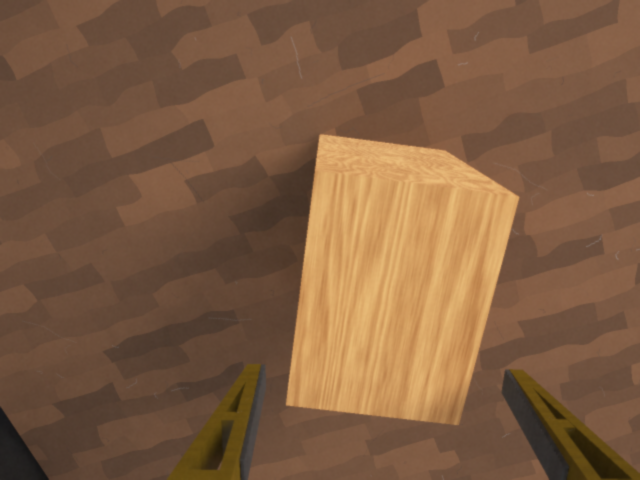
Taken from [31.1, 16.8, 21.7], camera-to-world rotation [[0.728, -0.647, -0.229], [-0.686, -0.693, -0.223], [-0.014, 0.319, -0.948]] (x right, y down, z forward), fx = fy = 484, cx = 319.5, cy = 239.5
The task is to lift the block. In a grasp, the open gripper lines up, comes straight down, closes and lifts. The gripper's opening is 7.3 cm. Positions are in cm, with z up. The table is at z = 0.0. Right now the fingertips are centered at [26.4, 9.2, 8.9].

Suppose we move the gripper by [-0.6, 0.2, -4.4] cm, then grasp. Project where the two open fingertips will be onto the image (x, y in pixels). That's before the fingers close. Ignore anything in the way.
[265, 318] and [449, 321]

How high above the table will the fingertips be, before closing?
4.5 cm

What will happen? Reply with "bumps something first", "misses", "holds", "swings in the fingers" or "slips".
holds
